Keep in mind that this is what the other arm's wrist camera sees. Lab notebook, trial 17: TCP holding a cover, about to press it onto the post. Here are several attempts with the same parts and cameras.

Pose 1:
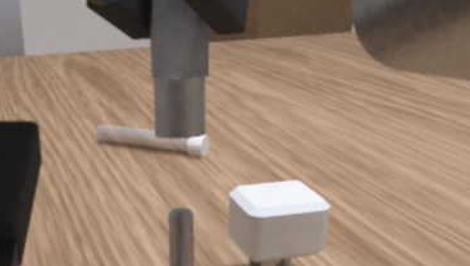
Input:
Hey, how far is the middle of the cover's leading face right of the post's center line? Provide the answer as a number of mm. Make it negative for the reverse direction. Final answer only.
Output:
0.0
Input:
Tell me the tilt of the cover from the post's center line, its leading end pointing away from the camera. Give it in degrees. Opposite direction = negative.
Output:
-0.1
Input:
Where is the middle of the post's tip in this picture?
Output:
[180, 209]
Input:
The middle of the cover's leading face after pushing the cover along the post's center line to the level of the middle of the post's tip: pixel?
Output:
[180, 209]

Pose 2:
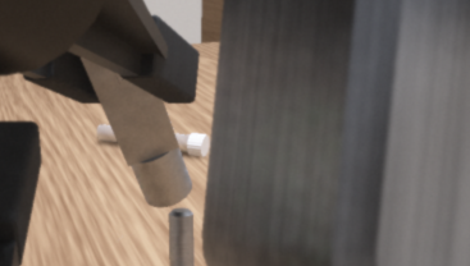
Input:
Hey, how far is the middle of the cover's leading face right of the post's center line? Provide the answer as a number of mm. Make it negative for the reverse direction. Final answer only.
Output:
-3.7
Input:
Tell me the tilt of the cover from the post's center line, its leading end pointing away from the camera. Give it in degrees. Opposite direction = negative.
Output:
24.0
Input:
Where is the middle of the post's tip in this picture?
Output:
[180, 209]
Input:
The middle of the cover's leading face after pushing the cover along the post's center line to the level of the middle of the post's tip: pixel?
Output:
[169, 212]

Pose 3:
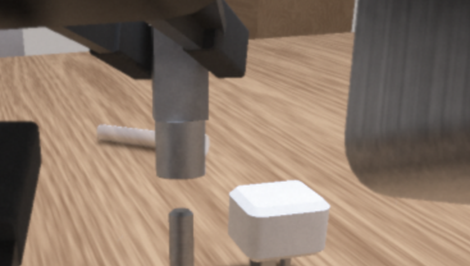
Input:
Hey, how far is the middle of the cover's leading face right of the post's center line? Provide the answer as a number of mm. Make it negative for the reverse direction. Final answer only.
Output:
0.0
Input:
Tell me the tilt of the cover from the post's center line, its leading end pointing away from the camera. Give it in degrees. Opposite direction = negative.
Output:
0.0
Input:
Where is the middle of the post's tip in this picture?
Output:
[180, 209]
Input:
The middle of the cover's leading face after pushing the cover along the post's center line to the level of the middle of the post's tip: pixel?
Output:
[180, 209]

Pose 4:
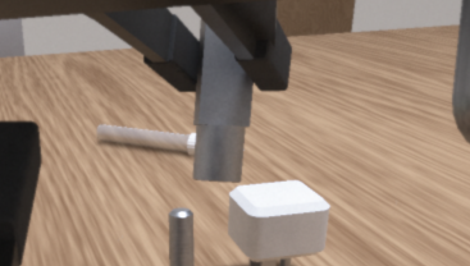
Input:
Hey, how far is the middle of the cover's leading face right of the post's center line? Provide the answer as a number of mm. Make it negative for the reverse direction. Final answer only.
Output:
11.4
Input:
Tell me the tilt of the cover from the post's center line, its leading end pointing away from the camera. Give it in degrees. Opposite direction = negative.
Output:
-9.3
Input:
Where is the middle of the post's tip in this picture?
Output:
[180, 209]
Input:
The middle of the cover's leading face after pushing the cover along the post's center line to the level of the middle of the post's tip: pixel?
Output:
[216, 206]

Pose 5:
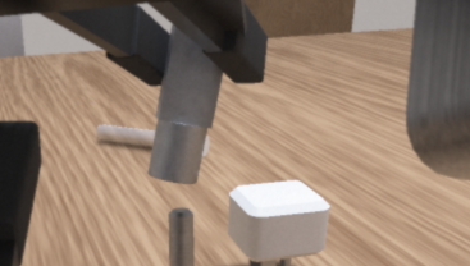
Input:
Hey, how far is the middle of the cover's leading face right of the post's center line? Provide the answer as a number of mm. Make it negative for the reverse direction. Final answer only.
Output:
-2.6
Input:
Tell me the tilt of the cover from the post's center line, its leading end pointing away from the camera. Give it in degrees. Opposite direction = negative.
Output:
-1.7
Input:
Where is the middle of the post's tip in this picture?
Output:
[180, 209]
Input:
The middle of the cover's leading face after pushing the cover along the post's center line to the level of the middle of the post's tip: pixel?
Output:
[172, 212]

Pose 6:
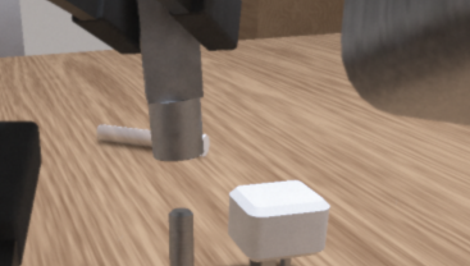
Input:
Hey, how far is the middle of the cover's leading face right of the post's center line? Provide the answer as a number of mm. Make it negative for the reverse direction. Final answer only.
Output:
-0.6
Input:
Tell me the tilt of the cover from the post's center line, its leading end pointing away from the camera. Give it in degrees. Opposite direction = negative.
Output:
6.3
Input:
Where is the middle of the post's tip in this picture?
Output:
[180, 209]
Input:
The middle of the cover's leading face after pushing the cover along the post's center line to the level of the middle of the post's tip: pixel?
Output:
[179, 214]

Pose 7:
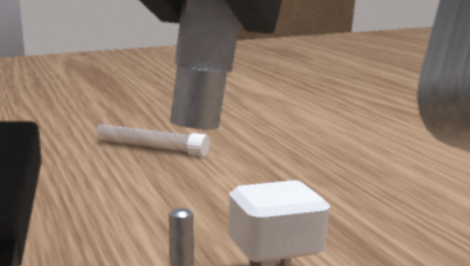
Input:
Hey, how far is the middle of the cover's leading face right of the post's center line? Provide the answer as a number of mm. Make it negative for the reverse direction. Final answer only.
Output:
4.4
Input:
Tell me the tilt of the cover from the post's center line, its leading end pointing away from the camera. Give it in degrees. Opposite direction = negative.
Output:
3.2
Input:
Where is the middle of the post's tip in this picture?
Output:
[180, 209]
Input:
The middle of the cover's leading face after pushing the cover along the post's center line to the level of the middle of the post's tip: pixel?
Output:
[194, 206]
